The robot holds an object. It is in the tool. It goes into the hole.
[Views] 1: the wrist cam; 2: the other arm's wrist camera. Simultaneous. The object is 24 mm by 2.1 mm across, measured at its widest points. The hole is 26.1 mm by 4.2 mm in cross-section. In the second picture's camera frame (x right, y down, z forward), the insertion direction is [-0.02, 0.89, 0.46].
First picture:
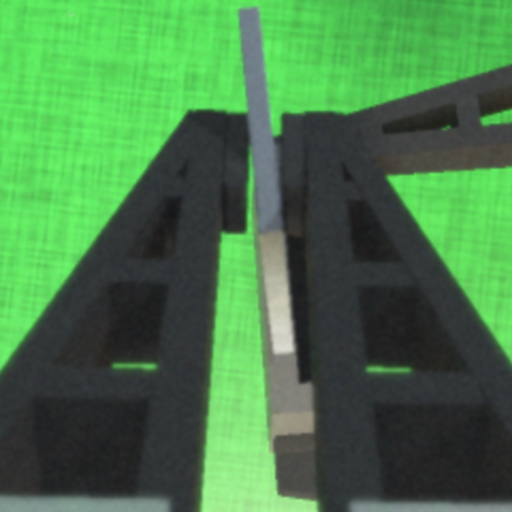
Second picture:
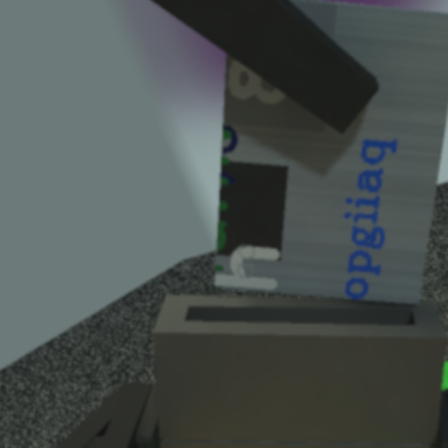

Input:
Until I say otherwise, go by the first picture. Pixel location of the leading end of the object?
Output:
(273, 253)

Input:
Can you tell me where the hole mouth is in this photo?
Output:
(306, 269)

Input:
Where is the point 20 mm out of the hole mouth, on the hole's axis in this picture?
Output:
(316, 204)

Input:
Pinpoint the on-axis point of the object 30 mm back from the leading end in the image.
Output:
(259, 123)

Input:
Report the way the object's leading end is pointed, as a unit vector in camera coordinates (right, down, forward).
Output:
[0.05, 0.52, 0.85]

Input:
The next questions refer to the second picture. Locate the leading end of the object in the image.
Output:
(316, 294)

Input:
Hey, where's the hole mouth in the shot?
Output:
(300, 315)

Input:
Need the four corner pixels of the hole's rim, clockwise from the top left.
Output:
(188, 305), (412, 310), (416, 325), (184, 321)

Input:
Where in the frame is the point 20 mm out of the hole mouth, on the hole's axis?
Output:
(303, 140)

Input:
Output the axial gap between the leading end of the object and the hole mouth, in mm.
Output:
1.0 mm

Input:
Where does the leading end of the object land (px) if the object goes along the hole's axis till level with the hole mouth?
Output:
(316, 302)

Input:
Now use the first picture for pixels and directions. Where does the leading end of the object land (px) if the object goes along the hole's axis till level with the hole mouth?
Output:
(273, 256)

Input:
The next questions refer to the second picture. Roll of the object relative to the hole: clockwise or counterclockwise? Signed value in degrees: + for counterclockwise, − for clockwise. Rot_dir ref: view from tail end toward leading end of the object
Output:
+1.0

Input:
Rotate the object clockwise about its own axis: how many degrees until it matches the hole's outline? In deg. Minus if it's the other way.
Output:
+1.0

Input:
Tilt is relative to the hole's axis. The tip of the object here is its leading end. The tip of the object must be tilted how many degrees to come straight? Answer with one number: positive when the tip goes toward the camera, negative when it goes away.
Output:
-3.3°

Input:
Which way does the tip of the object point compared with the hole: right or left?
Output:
Left

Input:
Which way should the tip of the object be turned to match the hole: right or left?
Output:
Right

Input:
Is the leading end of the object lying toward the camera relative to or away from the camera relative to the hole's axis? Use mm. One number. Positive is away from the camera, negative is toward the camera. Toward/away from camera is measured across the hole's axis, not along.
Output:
+3.8

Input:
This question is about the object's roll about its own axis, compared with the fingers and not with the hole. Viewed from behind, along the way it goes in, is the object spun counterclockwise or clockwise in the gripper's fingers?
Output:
counterclockwise

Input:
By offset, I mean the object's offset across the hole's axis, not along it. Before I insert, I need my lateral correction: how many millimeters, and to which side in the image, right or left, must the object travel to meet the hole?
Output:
1.8 mm, left
